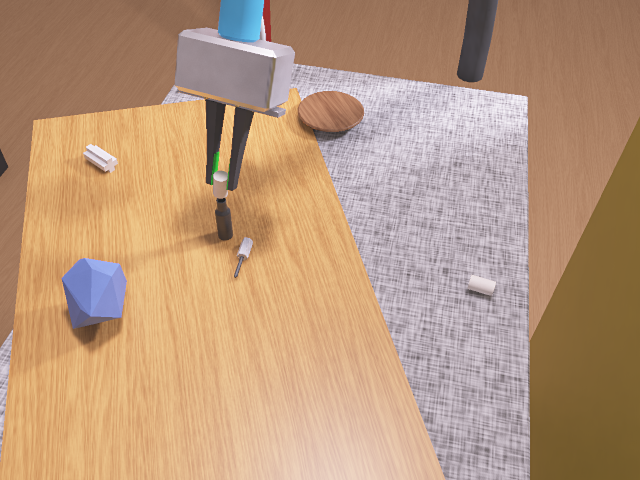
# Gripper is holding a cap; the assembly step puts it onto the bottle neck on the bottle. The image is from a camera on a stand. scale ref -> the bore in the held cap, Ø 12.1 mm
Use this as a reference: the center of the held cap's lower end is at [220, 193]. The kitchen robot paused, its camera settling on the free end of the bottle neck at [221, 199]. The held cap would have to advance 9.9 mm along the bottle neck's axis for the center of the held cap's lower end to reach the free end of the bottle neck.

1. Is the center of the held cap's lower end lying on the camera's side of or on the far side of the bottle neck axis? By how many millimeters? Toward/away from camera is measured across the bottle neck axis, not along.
0.1 mm to the camera's side
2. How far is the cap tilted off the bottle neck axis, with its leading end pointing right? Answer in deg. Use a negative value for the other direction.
-6
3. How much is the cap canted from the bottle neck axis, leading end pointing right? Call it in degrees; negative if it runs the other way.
-6
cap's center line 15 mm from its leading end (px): [220, 183]
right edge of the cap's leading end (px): [227, 192]
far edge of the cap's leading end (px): [219, 188]
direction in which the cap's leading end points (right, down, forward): [-0.13, 0.64, 0.76]
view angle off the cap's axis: 43°
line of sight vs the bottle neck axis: 46°
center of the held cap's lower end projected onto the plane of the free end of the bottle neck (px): [221, 199]
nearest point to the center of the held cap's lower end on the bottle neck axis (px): [220, 193]
